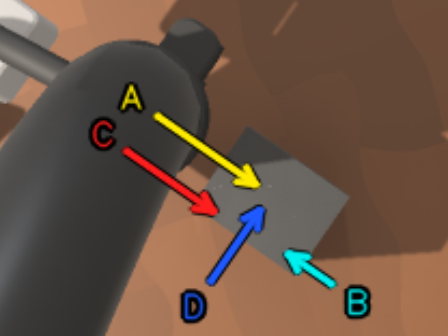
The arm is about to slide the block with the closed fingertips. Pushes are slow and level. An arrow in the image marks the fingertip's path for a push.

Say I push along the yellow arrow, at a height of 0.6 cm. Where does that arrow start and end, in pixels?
From (157, 116) to (255, 184)

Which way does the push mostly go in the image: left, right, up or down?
right

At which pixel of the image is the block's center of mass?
(270, 197)

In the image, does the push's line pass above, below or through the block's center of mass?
Through it

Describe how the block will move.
It slides along with almost no turn.
